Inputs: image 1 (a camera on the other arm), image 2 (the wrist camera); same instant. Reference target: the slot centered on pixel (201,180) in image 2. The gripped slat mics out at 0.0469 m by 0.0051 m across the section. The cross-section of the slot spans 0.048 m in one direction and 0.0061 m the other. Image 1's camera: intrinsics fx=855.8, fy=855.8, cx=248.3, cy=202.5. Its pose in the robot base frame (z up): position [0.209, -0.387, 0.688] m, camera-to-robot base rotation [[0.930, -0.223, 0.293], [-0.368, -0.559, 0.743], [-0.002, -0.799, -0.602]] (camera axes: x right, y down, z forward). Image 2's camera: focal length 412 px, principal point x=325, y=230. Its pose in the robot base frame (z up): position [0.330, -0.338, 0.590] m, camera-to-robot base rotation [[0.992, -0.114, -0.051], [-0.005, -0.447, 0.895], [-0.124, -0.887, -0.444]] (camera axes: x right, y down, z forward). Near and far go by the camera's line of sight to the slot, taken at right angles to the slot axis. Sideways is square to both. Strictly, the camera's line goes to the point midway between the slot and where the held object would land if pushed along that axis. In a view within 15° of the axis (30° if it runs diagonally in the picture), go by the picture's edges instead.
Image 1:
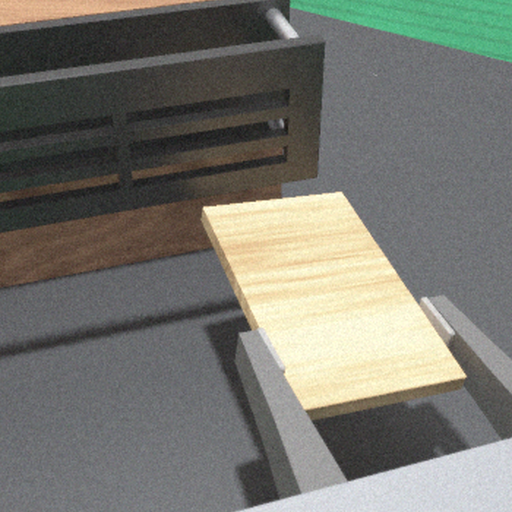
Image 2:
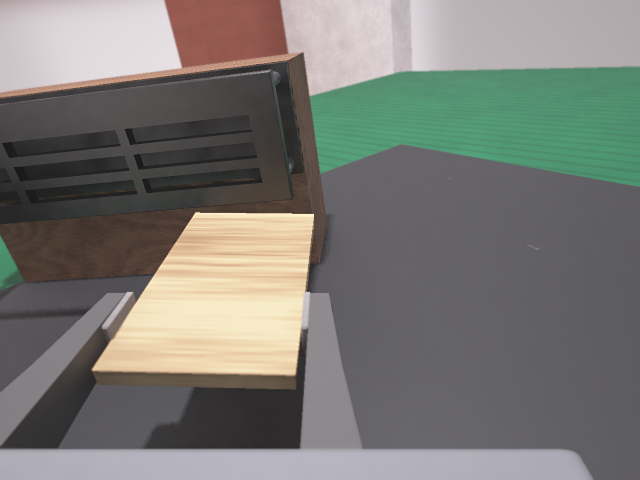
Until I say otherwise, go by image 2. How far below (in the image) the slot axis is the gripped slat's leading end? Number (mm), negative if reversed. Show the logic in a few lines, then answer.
Tip at x=255, y=218, slot at x=201, y=180
Gap along the axis ≈ 2.4 mm
Pushed straight in, it lands at x=256, y=216
Its miss has a component of 33.9 px down in the image
Scale that way ≈ 2.35 px/mm
Offset = 33.9 / 2.35 = 14.4 mm
Answer: 14.4
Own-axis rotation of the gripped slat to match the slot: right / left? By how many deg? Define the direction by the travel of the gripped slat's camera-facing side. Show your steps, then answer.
Across its tip, its midline runs from x=196, y=218 to x=314, y=219
Matched to the slot, that would run from x=198, y=224 to x=313, y=212
So it's rolled about 7° right
Answer: 7 degrees left
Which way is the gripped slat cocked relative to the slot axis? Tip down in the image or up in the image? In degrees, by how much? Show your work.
Tip at x=255, y=218
50 mm back along its center line: x=224, y=299
If it were straight, that would be at x=214, y=293
The difference has a component of 6.7 px down in the image
At about 2.84 px/mm, that's 6.7 / 2.84 = 2.4 mm
Its back end leans asin(2.4 / 50) = 3° that way, so its tip points up in the image
Answer: 3 degrees up
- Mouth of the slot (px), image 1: x=211, y=166
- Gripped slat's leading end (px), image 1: x=272, y=205
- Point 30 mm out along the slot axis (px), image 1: x=239, y=226
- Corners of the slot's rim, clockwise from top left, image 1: x=131, y=171, x=287, y=145, x=287, y=162, x=133, y=188
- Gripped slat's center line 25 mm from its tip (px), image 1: x=302, y=257
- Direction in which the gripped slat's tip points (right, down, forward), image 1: [-0.33, -0.61, 0.72]
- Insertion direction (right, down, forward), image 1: [-0.28, -0.58, 0.77]
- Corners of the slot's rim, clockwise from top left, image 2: x=141, y=178, x=259, y=167, x=262, y=182, x=146, y=193
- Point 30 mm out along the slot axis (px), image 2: x=169, y=212
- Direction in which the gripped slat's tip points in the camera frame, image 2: [0.03, -0.50, 0.87]
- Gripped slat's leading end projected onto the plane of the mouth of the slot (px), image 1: x=270, y=201
